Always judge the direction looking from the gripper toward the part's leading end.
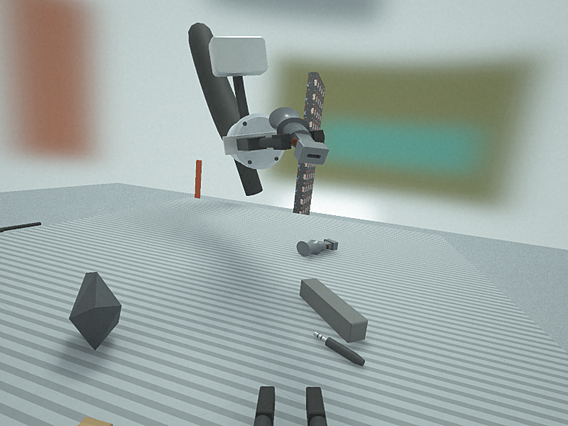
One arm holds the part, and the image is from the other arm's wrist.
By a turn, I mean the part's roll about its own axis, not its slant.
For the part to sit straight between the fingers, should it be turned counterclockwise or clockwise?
clockwise
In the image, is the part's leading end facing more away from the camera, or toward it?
toward
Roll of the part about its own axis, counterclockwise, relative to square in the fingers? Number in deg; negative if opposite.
13
